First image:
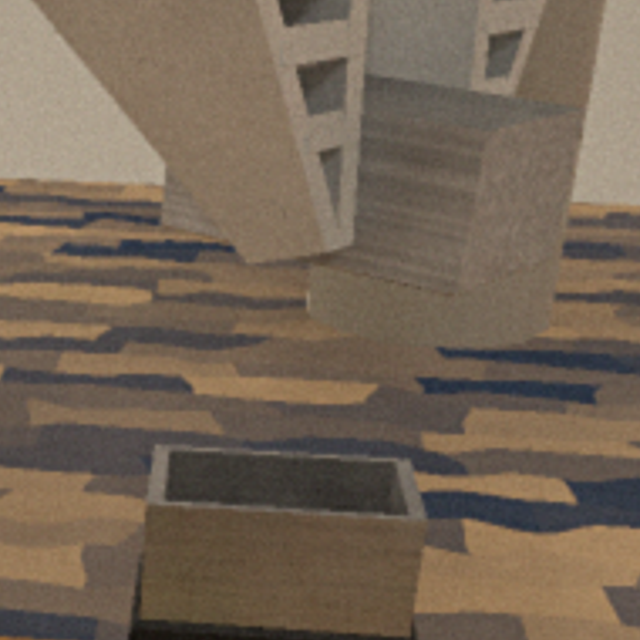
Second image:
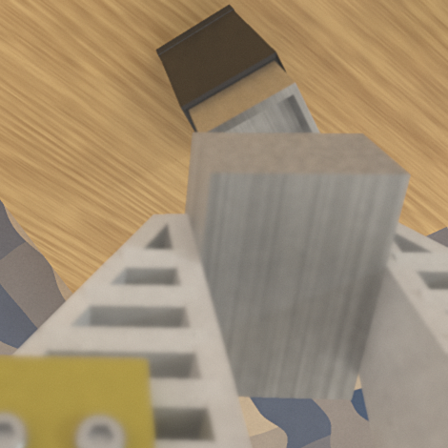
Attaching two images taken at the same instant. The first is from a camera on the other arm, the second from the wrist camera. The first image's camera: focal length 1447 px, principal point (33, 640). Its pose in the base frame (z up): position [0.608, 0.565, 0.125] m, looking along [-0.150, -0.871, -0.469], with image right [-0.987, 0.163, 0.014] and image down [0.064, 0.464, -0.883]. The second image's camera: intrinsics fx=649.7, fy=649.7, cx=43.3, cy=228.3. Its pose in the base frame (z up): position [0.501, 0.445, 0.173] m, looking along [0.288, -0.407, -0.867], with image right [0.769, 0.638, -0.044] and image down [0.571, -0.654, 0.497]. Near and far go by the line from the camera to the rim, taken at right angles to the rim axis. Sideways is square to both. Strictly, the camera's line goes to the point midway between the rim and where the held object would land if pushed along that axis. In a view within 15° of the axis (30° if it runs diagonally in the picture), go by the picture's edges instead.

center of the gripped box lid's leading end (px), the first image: (354, 243)
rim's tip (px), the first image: (283, 480)
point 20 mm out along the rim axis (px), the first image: (302, 287)
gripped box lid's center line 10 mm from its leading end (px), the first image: (371, 139)
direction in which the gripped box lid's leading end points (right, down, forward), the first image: [-0.06, 0.87, 0.49]
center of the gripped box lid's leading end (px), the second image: (259, 240)
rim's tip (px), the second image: (280, 174)
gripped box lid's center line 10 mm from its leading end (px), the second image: (277, 277)
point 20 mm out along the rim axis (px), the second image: (318, 232)
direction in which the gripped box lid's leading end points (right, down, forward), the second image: [0.06, -0.46, 0.89]
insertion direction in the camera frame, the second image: [0.04, -0.50, 0.87]
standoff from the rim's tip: 22.8 mm
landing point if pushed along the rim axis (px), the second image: (227, 173)
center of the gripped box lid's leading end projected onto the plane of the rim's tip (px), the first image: (329, 457)
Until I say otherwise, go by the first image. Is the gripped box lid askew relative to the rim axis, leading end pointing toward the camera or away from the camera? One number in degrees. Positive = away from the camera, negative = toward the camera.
1
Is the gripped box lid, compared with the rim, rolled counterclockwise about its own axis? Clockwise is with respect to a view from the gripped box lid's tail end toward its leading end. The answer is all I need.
no
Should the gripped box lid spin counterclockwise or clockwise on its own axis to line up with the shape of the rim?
counterclockwise
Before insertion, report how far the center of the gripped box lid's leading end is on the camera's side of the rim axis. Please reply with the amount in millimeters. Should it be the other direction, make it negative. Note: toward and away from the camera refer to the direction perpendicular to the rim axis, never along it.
-8.0
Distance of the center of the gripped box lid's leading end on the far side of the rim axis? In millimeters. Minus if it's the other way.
8.0
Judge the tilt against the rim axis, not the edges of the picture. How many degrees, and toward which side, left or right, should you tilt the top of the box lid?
3 degrees, left
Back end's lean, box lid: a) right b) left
a
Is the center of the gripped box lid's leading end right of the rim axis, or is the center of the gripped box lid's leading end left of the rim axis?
right
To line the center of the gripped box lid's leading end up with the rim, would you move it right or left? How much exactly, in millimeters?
left, 4.5 mm
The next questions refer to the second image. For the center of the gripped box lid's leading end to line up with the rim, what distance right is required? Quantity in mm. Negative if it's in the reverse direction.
7.6
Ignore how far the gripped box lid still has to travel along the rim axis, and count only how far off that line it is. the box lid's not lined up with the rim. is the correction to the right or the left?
to the right
